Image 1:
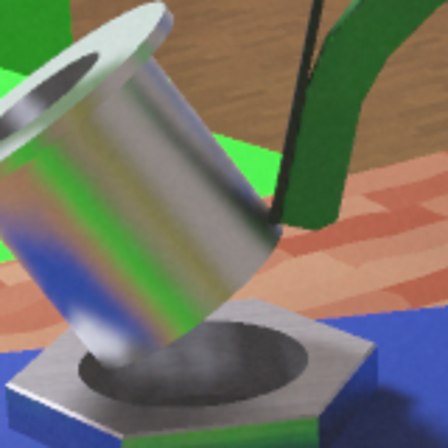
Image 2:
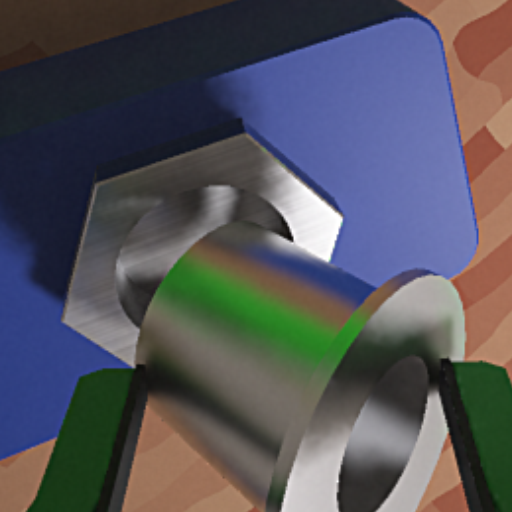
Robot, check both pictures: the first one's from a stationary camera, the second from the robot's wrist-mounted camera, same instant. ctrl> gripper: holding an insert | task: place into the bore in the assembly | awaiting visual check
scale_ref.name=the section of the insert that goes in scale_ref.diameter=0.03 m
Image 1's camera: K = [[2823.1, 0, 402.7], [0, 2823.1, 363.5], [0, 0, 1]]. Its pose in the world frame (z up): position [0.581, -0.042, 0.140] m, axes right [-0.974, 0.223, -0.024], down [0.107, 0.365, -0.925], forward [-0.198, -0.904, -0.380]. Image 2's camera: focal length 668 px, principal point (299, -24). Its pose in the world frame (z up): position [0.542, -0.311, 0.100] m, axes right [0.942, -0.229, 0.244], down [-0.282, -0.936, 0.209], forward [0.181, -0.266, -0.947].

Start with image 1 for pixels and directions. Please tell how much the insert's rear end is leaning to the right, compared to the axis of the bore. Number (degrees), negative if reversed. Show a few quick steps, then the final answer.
Leading end at (190, 293)
30 mm back along its center line: (49, 114)
If it were straight, that would be at (178, 72)
The difference has a component of 131.9 px to the left
At about 7.88 px/mm, that's 131.9 / 7.88 = 16.7 mm
Its rear end leans asin(16.7 / 30) = 34° that way, so its leading end points to the right
Answer: -34
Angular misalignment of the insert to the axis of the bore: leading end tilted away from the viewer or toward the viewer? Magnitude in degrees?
Toward, 4 deg
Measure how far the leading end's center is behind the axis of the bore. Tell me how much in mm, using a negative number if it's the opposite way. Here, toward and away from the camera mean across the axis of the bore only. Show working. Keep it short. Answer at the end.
Image 1: leading end at (190, 293), bore at (193, 362)
Image 2: leading end at (215, 315), bore at (208, 268)
Let g be the gap along the axis, d the offset away from image 1's camera, and s the offset to the right in image 1
s ≈ 0.2 mm
In image 1 it looks 9.1 mm out along the axis: 0.93 g + 0.38 d = 9.1
In image 2 it looks 7.0 mm out along the axis: 0.59 g + 0.81 d - 0.02 s = 7.0
Solving: g = 8.9 mm, d = 2.2 mm
Answer: 2.2
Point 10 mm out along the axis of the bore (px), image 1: (189, 291)
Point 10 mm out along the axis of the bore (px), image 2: (215, 308)
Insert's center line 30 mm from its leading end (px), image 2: (371, 426)
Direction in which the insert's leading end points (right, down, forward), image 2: [-0.75, -0.14, 0.65]
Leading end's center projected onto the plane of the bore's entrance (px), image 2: (208, 279)
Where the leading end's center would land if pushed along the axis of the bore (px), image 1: (194, 356)
